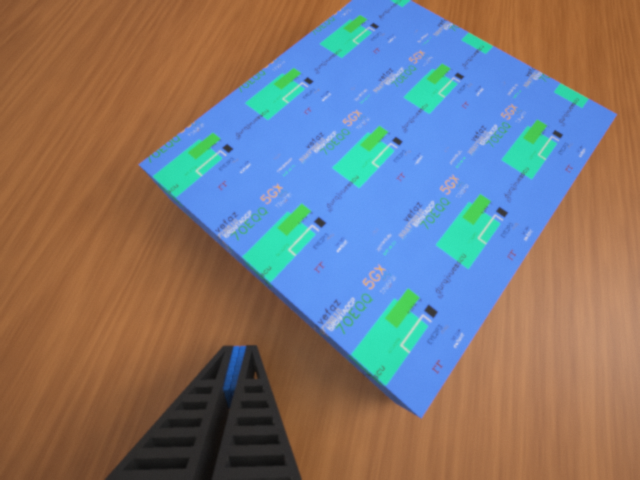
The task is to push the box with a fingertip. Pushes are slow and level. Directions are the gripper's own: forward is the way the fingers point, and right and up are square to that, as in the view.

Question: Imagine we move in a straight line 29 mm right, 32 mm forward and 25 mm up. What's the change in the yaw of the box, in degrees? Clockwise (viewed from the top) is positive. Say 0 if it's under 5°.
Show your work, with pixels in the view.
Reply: The push goes from [242, 355] to [310, 263].
In the view, it goes mostly up.
The center of mass is at [384, 159]. Projected to the push's height, it's at [381, 166].
The push's line passes through the center of mass.
Pushing up, through the center of mass, slides it with almost no turn.
Answer: 0
